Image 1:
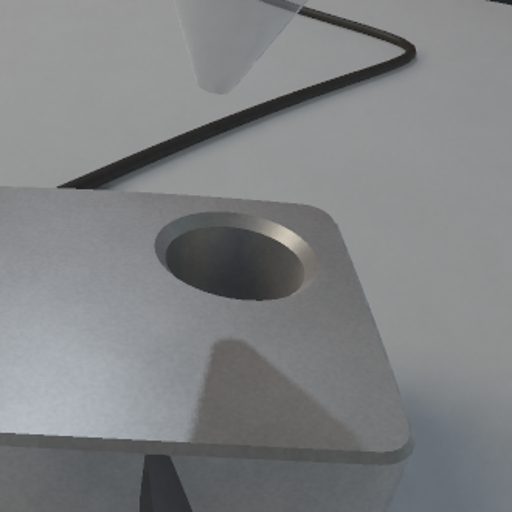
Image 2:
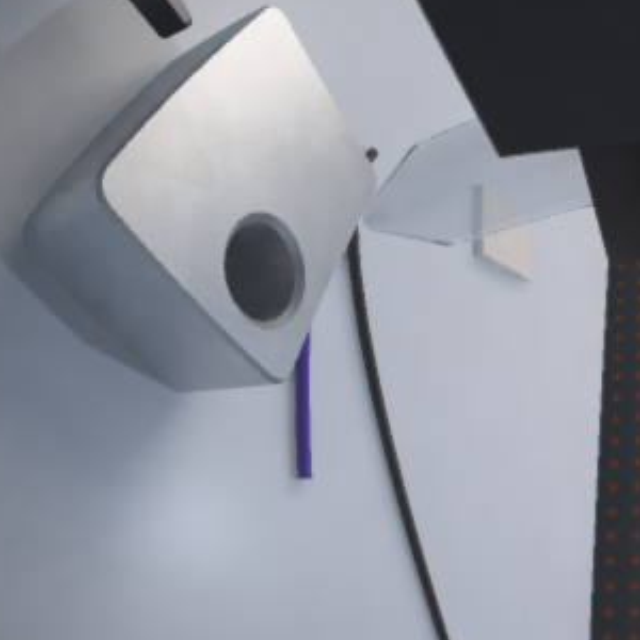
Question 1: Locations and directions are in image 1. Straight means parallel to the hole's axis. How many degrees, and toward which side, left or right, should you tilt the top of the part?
6 degrees, left
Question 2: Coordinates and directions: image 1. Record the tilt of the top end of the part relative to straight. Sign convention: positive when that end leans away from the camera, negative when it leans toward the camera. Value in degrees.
-9°
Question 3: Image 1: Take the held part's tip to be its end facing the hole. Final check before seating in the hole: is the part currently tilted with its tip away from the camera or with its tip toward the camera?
It is tilted with its tip 9° away from the camera.
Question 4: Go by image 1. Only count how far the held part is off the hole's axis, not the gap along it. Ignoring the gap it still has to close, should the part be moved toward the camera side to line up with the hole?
No
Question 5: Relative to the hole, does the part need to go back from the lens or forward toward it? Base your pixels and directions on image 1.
Back from the lens, 2.6 mm.
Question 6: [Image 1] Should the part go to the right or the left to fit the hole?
It should go to the right.
